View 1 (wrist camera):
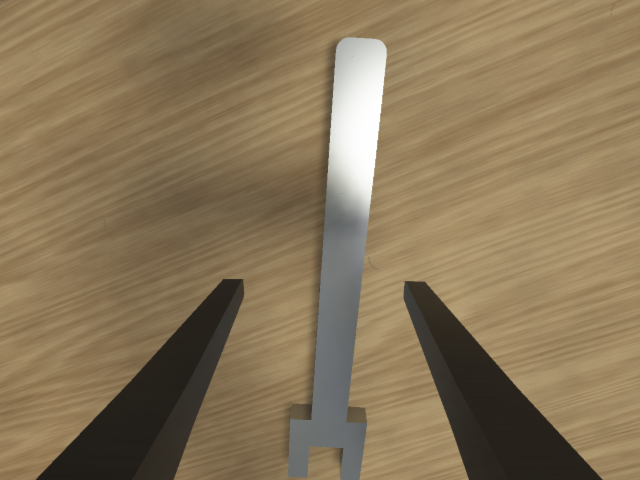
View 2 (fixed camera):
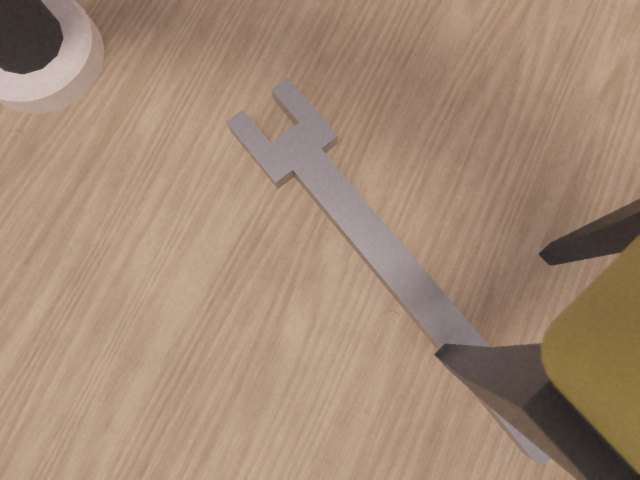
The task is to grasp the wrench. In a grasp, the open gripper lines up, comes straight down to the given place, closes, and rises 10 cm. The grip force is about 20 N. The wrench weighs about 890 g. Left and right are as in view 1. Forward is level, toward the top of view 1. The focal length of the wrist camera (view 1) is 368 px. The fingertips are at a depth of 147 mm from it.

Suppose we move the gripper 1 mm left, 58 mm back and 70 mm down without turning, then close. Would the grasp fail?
No

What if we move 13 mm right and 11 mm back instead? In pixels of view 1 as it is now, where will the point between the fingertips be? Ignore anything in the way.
[355, 311]

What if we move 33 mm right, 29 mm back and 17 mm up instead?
[409, 378]

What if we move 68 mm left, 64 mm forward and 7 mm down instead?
[134, 117]

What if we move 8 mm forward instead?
[323, 269]

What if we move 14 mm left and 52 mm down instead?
[297, 241]

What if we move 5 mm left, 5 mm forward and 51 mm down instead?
[314, 232]

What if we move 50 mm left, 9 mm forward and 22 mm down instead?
[213, 245]
